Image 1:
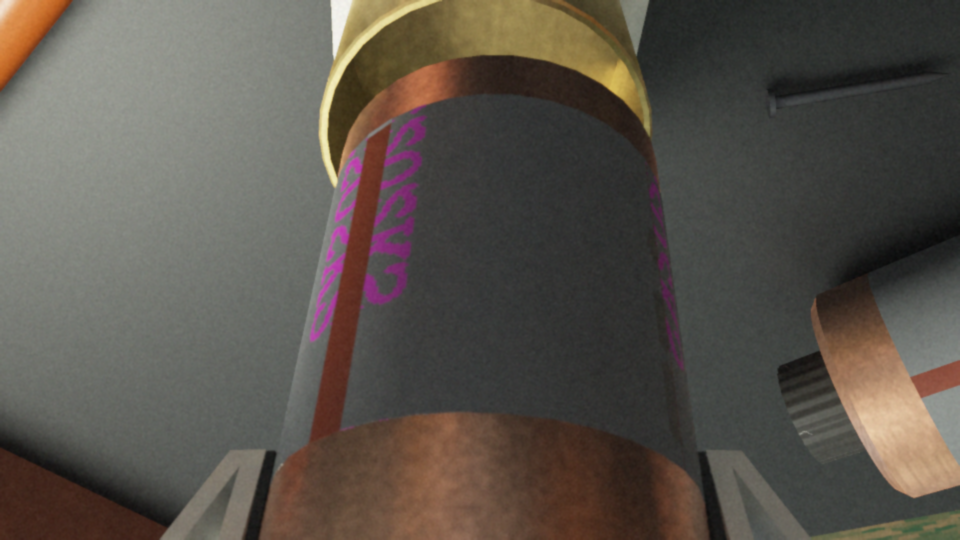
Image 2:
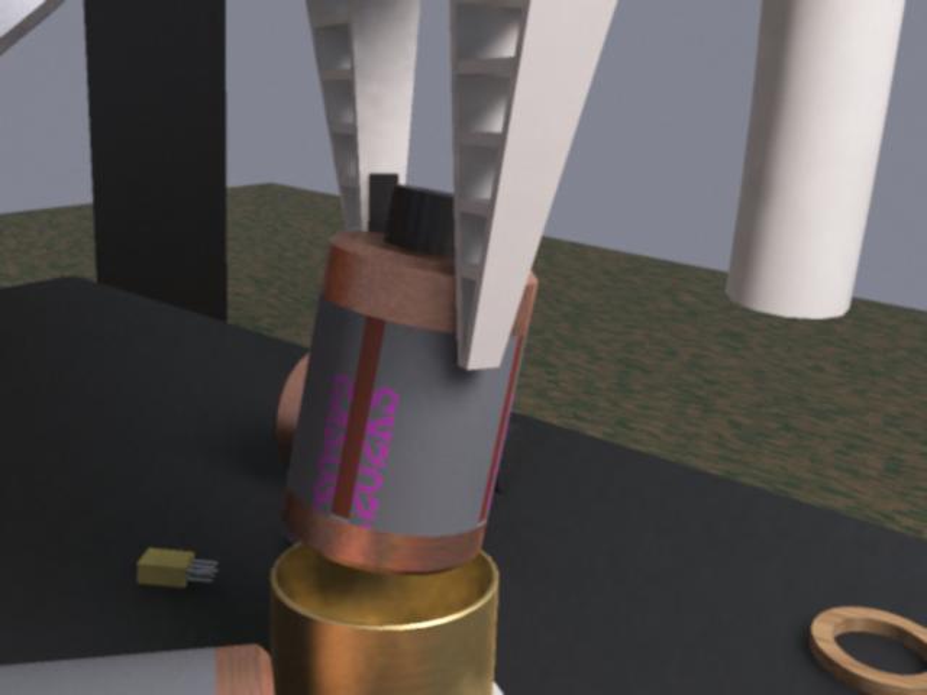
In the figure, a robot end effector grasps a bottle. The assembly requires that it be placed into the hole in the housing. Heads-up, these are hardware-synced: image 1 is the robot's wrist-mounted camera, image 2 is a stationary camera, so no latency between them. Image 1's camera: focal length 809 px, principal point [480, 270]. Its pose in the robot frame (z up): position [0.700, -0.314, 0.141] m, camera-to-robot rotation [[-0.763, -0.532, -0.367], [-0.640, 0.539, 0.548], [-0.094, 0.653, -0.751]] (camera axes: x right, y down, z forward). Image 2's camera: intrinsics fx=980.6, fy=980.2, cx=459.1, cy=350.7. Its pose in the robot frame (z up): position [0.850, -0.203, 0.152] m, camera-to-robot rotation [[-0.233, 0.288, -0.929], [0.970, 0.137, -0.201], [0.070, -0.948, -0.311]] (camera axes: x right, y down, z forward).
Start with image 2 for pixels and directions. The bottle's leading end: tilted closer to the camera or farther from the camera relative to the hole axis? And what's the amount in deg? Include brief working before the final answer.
If it were straight, the bottle would be seen about 66° from end-on
It's seen about 68° from end-on
Its back end leans 68 - 66 = 2° farther from the camera, so its leading end points closer to the camera
So: Closer, 2 degrees
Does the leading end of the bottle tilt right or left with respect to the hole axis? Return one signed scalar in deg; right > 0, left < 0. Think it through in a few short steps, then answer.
Leading end at [380, 534]
50 mm back along its center line: [422, 317]
If it were straight, that would be at [384, 314]
The difference has a component of 38.1 px right
At about 4.72 px/mm, that's 38.1 / 4.72 = 8.1 mm
Its back end leans asin(8.1 / 50) = 9° that way, so its leading end points left
So: -9
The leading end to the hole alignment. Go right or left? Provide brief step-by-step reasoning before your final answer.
Leading end at [380, 534], hole at [385, 570]
Gap along the axis ≈ 7.9 mm
Pushed straight in, it lands at [380, 567]
Its miss has a component of 5.4 px left
Scale that way ≈ 4.47 px/mm
Offset = 5.4 / 4.47 = 1.2 mm
So: Right
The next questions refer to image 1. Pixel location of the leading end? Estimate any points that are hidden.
[498, 175]
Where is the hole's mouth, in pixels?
[485, 148]
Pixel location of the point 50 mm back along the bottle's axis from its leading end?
[486, 504]
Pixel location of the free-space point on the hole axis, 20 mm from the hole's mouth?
[485, 230]
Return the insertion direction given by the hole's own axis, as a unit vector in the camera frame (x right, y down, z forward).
[0.01, -0.66, 0.75]
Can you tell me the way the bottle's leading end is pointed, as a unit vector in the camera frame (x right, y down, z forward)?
[0.04, -0.77, 0.63]
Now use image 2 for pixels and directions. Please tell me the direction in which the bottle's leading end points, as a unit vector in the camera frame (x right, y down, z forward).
[-0.20, 0.96, 0.19]
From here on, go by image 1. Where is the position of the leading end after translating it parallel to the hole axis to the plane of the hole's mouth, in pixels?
[497, 145]
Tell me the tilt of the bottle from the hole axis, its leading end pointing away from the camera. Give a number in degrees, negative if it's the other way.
-9
